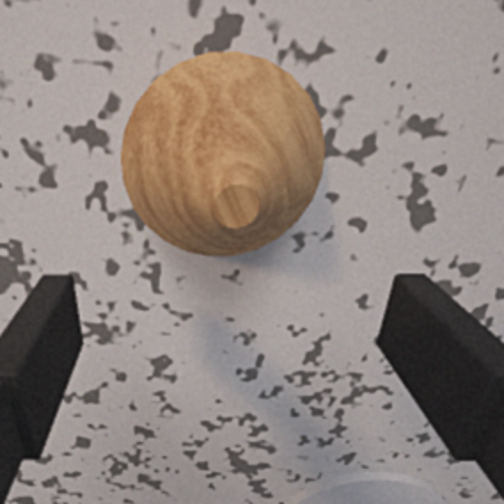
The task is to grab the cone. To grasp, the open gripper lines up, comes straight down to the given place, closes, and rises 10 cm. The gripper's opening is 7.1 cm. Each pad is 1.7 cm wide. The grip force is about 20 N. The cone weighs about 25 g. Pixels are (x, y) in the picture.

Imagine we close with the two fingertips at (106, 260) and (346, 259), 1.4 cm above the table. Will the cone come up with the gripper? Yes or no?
No
